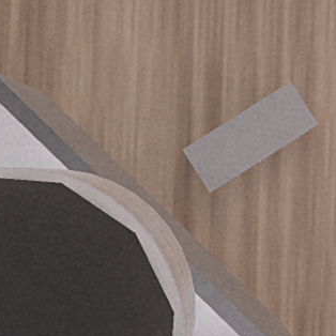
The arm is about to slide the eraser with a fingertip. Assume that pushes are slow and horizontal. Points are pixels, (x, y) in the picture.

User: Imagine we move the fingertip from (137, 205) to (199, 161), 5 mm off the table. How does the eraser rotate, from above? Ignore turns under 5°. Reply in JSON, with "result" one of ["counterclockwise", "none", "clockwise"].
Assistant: {"result": "none"}
